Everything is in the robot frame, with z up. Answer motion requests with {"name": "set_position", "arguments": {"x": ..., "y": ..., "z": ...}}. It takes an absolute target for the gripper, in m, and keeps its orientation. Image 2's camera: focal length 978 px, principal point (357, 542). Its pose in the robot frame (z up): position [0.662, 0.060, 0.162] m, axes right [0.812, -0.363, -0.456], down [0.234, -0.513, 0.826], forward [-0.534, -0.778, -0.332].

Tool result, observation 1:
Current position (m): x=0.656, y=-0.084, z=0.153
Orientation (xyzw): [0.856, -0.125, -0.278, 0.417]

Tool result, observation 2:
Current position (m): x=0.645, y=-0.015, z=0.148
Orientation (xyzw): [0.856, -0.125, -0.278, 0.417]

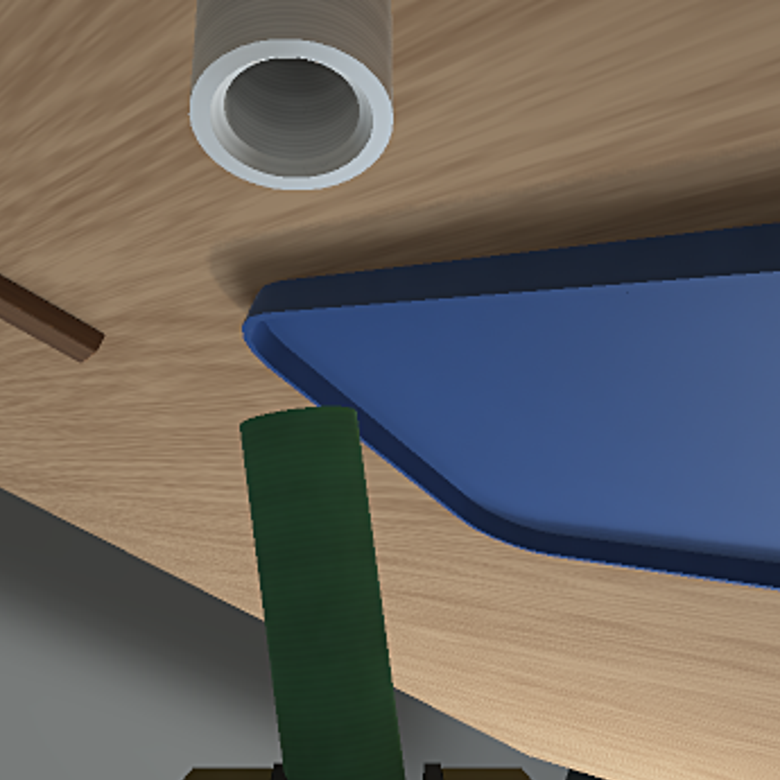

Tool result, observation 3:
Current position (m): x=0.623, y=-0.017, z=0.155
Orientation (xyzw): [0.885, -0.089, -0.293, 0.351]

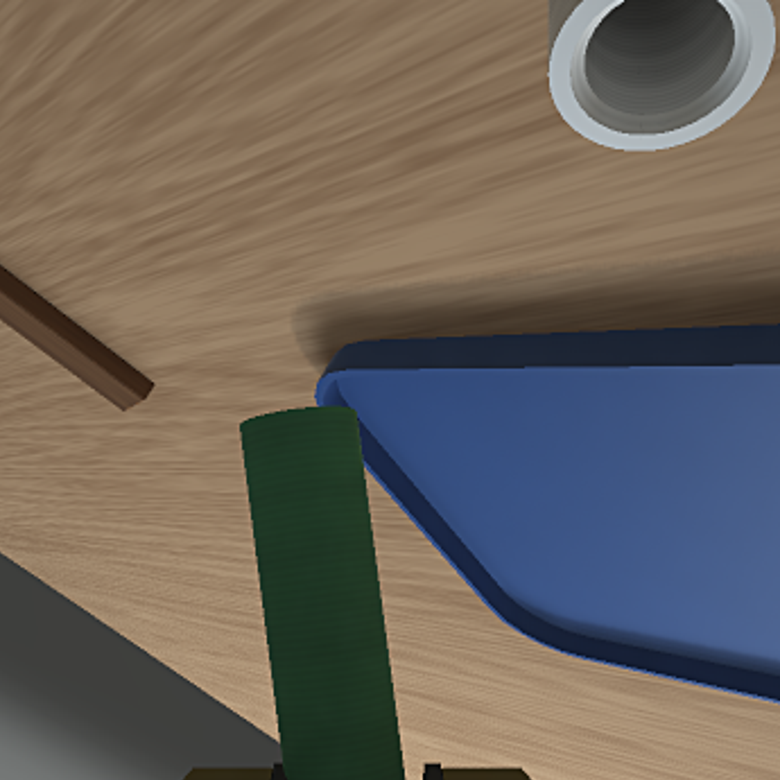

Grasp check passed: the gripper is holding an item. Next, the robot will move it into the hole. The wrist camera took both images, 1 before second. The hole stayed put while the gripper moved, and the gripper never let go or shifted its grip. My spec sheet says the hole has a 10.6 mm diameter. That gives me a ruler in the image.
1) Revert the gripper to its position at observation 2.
{"name": "set_position", "arguments": {"x": 0.645, "y": -0.015, "z": 0.148}}
